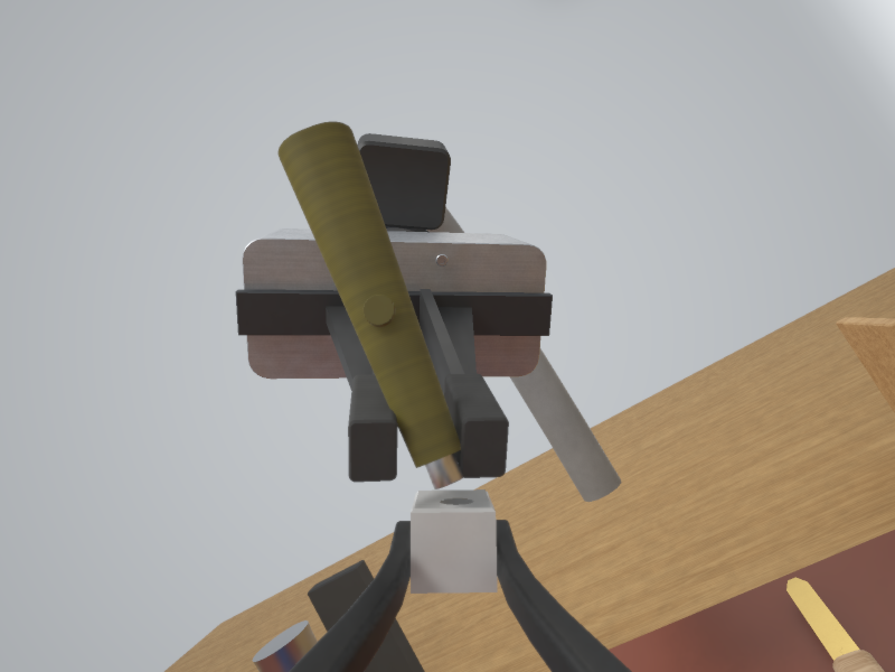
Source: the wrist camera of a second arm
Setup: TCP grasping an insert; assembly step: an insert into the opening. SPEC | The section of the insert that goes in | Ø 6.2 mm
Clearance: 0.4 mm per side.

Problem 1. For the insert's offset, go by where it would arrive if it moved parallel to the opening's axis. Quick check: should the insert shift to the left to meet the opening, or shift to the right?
It should shift to the right.

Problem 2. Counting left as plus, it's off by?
1.5 mm

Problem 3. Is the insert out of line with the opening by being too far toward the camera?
Yes

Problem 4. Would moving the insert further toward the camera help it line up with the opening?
No

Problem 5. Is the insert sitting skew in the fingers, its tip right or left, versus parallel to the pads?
Right

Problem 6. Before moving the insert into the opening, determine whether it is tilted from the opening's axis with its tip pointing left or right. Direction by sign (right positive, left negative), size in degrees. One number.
21.4

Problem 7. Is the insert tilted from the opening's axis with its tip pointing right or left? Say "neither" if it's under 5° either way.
Right

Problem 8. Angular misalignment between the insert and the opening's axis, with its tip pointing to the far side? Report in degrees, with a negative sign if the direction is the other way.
-4.6

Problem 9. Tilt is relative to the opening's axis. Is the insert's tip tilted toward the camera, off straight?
Yes.
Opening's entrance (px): (456, 501)
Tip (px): (449, 483)
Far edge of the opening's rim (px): (456, 498)
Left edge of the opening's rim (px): (440, 501)
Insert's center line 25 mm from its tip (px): (403, 367)
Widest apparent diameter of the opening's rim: 33 px
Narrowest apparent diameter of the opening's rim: 7 px
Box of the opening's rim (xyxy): [440, 498, 473, 504]
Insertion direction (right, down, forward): [0.01, 1.00, -0.09]
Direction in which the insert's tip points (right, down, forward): [0.38, 0.91, -0.16]
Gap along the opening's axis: 5.0 mm
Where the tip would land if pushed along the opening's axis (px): (449, 509)
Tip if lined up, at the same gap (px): (456, 477)
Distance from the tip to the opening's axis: 8.4 mm
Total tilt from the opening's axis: 21.9°
